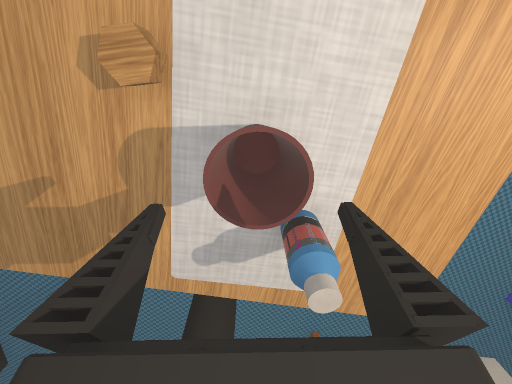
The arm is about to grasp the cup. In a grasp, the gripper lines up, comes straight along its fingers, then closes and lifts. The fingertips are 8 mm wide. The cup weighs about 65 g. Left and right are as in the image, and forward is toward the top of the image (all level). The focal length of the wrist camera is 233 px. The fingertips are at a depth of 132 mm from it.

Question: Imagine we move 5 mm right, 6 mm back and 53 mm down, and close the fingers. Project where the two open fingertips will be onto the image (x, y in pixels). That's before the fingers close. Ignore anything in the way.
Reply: (195, 183) and (320, 182)

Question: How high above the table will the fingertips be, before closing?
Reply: 72 mm

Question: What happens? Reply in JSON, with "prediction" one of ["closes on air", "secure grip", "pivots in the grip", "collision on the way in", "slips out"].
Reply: {"prediction": "secure grip"}
